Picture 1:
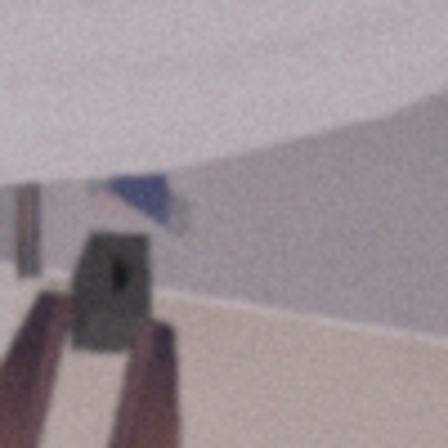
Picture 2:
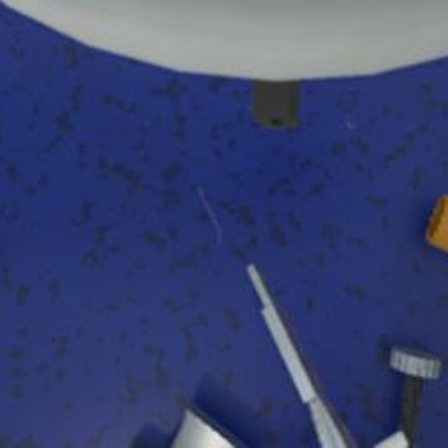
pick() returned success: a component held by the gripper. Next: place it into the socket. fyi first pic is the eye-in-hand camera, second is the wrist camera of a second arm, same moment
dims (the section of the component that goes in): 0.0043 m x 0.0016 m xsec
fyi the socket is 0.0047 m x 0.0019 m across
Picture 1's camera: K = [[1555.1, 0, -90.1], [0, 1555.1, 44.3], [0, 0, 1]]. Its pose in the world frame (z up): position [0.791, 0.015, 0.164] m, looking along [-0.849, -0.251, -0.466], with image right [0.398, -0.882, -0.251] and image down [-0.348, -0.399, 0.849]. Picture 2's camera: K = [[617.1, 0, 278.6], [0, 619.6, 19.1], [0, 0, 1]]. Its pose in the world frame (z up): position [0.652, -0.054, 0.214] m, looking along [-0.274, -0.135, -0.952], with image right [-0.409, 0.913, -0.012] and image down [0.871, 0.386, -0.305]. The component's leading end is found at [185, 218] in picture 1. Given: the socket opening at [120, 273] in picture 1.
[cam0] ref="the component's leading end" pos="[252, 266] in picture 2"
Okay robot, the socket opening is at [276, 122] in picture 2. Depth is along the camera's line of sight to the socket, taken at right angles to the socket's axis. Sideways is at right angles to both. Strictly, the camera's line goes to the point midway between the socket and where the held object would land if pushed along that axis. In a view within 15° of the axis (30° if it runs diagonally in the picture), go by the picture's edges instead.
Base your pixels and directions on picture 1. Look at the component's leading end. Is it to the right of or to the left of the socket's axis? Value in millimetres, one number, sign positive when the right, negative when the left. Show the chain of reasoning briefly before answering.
Tip at [185, 218], socket at [120, 273]
Gap along the axis ≈ 25.7 mm
Pushed straight in, it lands at [149, 274]
Its miss has a component of 25.2 px to the right
Scale that way ≈ 8.68 px/mm
Offset = 25.2 / 8.68 = 2.9 mm
Final answer: 2.9

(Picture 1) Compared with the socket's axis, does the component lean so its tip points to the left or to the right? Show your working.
Tip at [185, 218]
10 mm back along its center line: [147, 192]
If it were straight, that would be at [202, 191]
The difference has a component of 46.5 px to the left
At about 10.56 px/mm, that's 46.5 / 10.56 = 4.4 mm
Its tail end leans asin(4.4 / 10) = 26° that way, so its tip points to the right
Final answer: right
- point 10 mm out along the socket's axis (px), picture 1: [132, 253]
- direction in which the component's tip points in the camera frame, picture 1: [0.51, 0.34, 0.79]
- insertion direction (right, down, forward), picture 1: [0.00, 0.36, 0.93]
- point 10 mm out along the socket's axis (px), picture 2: [274, 174]
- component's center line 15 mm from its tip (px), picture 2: [293, 352]
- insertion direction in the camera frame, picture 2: [0.03, -0.90, 0.43]
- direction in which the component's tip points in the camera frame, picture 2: [-0.47, -0.75, 0.47]
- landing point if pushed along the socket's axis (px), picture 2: [259, 122]
